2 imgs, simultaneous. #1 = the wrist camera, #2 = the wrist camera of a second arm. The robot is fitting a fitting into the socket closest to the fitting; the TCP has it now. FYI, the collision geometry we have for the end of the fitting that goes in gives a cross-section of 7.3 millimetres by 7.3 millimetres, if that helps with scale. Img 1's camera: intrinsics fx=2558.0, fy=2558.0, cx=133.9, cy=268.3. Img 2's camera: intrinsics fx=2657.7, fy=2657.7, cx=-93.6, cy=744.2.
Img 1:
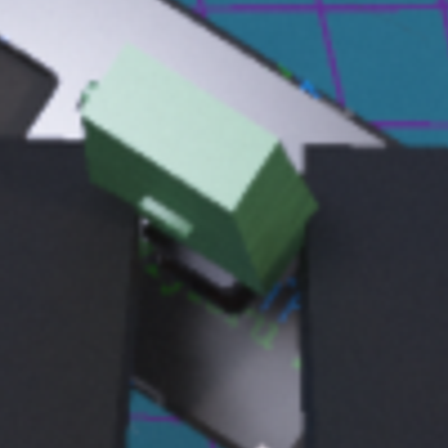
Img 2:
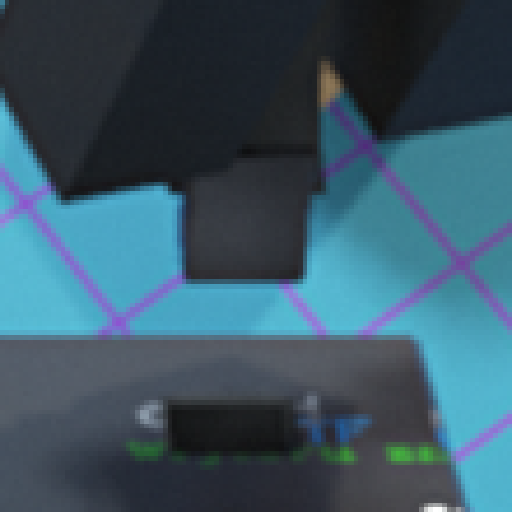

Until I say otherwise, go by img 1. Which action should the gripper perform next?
It's lined up and straight, so slide it straight in.
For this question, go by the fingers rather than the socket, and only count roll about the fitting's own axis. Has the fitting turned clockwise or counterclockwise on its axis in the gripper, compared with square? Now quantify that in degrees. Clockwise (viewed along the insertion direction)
clockwise, 32 deg
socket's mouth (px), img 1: (223, 245)
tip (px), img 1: (217, 229)
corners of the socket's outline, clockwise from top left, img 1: (208, 175), (293, 230), (237, 315), (152, 260)
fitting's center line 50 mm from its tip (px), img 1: (179, 126)
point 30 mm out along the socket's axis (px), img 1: (205, 197)
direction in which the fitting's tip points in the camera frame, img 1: [0.07, 0.09, 0.99]
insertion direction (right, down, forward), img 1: [0.07, 0.09, 0.99]
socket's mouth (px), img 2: (230, 424)
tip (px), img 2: (239, 261)
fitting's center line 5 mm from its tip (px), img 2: (244, 182)
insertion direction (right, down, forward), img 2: [0.02, 0.83, 0.55]
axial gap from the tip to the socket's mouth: 10.9 mm
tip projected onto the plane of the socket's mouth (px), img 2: (230, 424)
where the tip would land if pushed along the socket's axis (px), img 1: (223, 245)
